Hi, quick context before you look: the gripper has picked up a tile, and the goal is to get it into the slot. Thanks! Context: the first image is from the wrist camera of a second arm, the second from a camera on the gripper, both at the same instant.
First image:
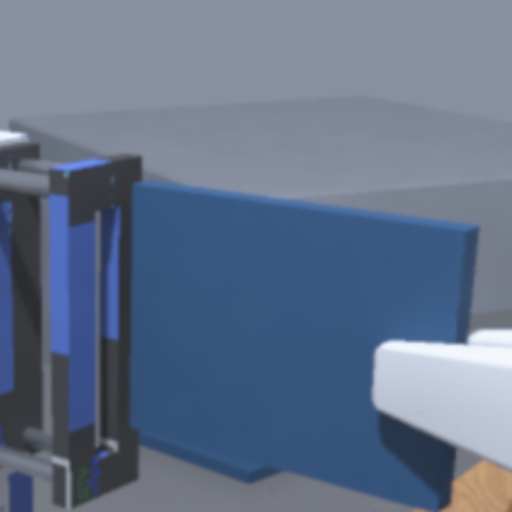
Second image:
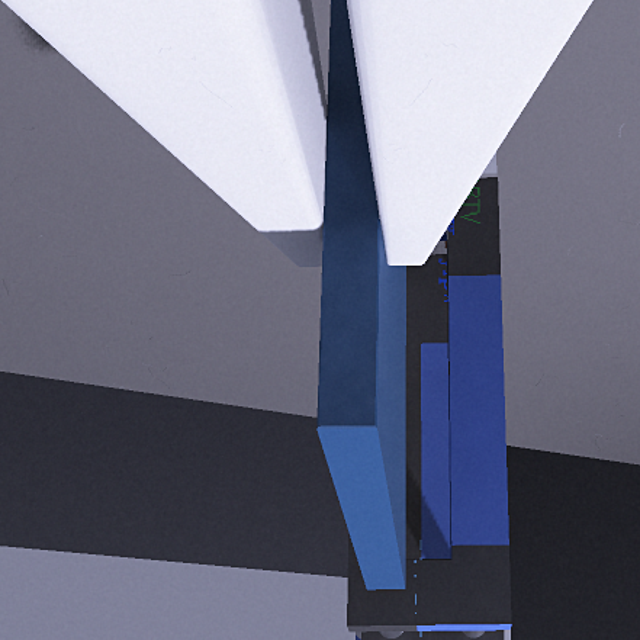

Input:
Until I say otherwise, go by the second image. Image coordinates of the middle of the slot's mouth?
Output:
(425, 383)
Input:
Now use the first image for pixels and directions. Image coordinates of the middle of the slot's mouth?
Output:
(106, 336)
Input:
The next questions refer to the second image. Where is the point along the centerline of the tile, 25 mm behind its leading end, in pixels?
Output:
(379, 357)
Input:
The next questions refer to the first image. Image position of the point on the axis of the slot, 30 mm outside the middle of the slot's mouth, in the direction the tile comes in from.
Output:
(210, 360)
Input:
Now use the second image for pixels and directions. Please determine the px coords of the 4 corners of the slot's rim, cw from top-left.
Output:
(403, 227), (446, 227), (450, 558), (402, 558)
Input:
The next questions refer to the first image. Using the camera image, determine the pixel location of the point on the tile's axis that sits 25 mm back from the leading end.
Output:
(226, 325)
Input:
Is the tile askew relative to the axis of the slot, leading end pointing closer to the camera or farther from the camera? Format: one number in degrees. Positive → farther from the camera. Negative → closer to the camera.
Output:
0
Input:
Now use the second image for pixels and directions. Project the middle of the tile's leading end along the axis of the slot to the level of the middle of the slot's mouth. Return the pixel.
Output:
(389, 421)
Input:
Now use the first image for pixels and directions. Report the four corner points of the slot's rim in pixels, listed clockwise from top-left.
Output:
(96, 211), (118, 206), (116, 451), (95, 459)
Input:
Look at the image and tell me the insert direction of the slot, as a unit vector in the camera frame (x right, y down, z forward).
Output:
[-0.73, -0.23, 0.65]
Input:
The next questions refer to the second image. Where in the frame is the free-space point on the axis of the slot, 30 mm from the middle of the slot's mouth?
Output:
(421, 315)
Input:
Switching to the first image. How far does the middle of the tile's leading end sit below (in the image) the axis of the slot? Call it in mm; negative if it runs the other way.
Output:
-8.3
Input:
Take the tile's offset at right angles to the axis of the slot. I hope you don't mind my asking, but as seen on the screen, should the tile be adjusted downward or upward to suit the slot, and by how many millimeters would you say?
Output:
Downward, 8.3 mm
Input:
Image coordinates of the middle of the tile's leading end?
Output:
(138, 306)
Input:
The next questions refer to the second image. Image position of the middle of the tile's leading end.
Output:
(387, 412)
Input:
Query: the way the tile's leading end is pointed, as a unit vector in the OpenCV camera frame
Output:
[0.01, 0.41, 0.91]
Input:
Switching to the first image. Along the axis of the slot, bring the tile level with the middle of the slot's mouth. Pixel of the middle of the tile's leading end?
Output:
(123, 303)
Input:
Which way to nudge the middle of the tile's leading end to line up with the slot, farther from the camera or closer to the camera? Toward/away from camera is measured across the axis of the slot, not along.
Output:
Closer
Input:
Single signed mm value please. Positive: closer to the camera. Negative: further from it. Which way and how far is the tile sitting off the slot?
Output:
-3.6
